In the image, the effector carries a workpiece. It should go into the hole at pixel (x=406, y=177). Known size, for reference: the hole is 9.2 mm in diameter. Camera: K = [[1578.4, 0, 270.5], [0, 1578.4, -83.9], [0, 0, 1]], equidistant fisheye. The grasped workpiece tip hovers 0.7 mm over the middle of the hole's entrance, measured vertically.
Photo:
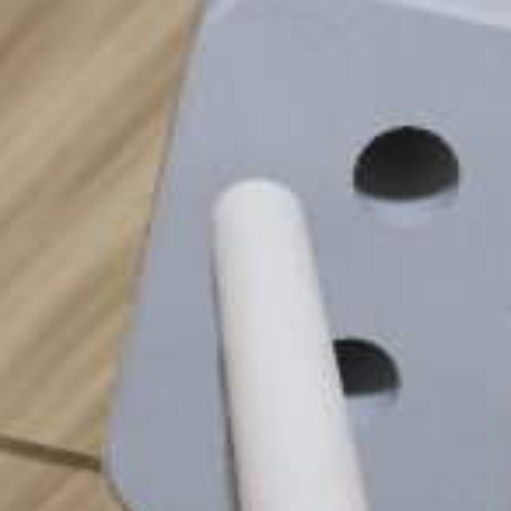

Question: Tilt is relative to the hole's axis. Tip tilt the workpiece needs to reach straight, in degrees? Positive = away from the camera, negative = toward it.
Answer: +8°
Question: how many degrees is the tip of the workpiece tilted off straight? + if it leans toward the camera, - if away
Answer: +8°
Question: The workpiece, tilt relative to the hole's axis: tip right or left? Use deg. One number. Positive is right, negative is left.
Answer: -4
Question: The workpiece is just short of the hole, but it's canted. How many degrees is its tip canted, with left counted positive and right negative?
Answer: +4°
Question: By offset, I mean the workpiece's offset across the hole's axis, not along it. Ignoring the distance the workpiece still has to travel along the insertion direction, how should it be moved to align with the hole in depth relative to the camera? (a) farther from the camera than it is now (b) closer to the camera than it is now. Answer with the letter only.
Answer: b
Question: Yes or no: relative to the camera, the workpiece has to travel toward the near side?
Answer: Yes
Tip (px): x=256, y=217
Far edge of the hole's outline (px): x=411, y=227
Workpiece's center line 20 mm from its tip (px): x=276, y=343
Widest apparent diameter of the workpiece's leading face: 85 px
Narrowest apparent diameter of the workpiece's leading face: 73 px
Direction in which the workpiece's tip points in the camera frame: [-0.08, -0.30, 0.95]
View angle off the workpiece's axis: 29 degrees
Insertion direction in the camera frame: [0.00, -0.17, 0.98]
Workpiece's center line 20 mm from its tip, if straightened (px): x=253, y=313
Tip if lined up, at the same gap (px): x=407, y=180
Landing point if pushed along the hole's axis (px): x=256, y=214
